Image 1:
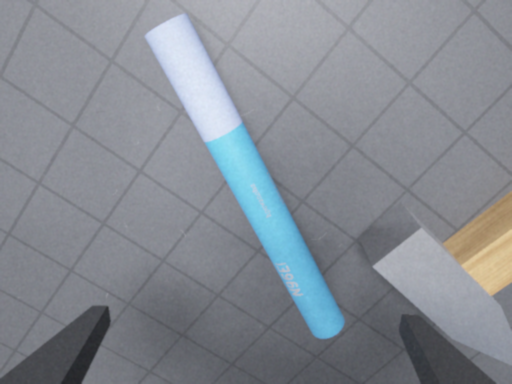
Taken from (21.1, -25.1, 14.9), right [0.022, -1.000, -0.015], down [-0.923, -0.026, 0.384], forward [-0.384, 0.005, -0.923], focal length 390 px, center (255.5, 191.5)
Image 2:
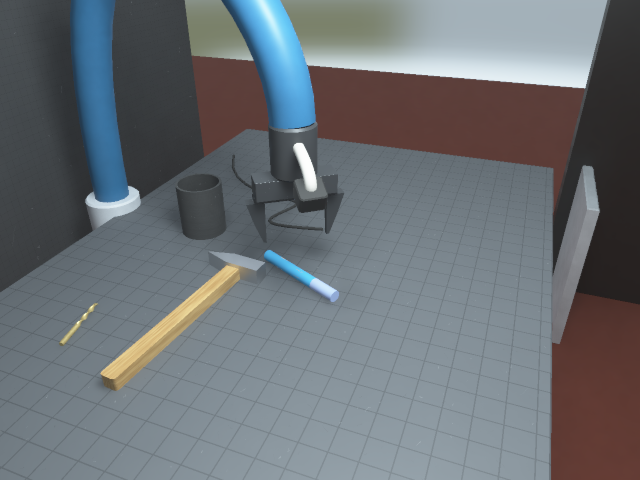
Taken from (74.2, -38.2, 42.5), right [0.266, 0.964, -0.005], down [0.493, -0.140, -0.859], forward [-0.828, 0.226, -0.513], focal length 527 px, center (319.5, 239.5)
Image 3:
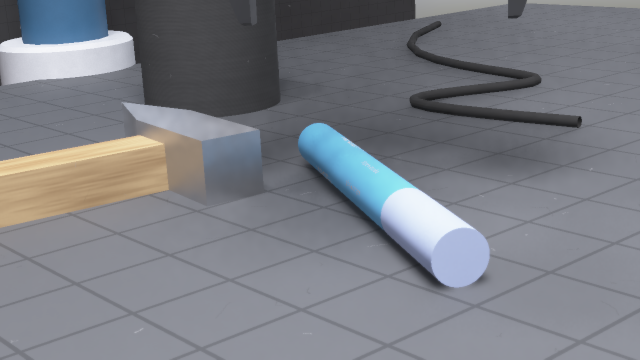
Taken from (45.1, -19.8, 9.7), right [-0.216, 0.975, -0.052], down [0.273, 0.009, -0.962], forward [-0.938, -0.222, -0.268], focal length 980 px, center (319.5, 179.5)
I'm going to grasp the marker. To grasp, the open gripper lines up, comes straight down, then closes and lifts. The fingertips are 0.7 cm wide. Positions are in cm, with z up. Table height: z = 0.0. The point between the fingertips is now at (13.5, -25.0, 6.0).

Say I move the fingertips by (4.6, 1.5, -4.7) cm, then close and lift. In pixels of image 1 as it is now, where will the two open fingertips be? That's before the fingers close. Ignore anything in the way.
(100, 118) and (335, 124)

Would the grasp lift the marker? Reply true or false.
false
